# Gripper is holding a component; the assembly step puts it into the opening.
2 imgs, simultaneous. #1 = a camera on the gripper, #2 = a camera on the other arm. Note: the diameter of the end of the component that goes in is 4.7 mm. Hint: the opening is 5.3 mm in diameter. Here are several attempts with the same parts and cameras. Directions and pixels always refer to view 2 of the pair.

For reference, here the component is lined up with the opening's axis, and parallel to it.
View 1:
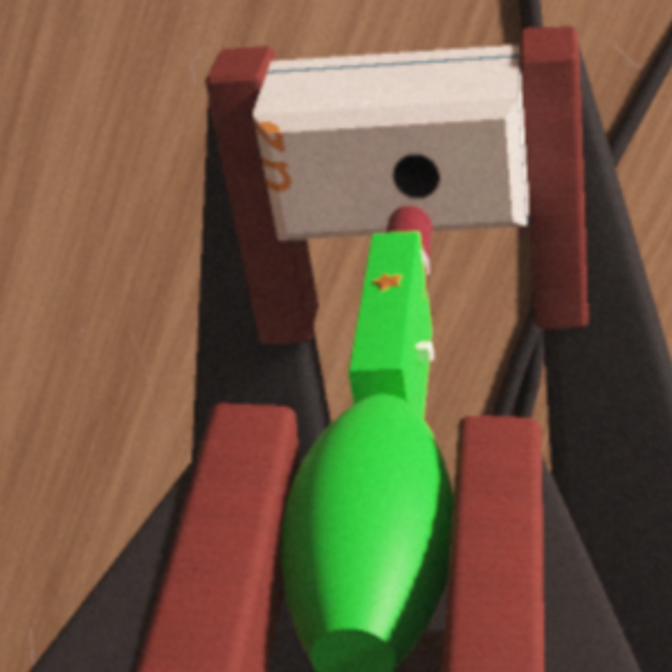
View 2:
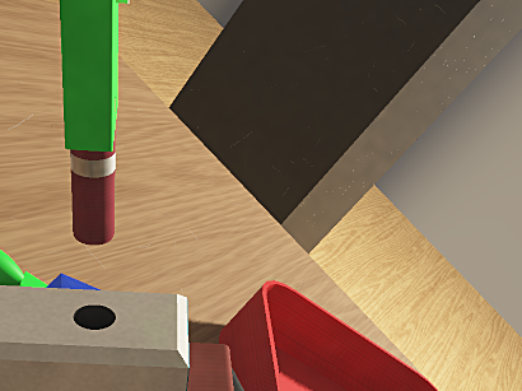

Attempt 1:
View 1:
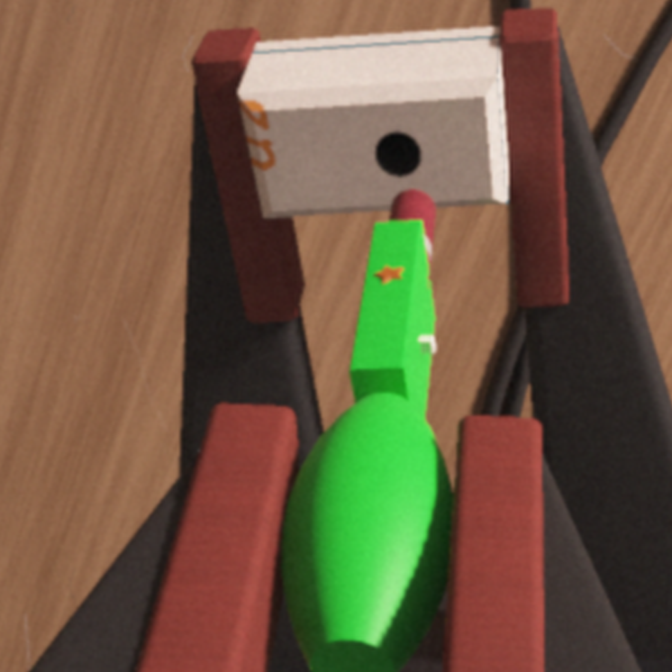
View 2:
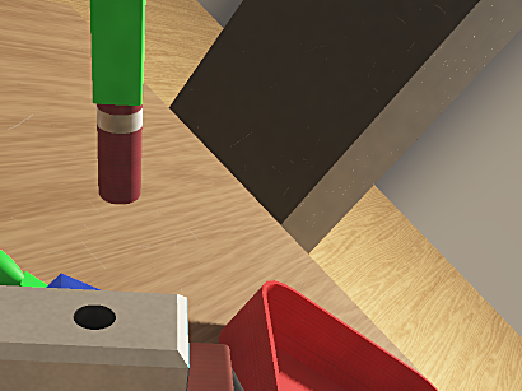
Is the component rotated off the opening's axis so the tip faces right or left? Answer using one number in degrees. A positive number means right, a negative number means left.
1
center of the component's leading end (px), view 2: x=119, y=194
